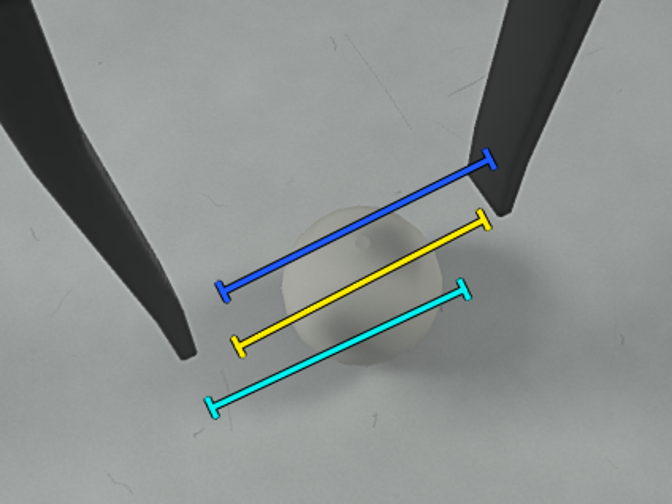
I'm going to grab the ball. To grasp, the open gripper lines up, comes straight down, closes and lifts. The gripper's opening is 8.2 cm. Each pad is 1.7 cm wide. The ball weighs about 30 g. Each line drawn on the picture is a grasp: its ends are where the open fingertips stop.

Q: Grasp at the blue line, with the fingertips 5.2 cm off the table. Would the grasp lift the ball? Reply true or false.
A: false
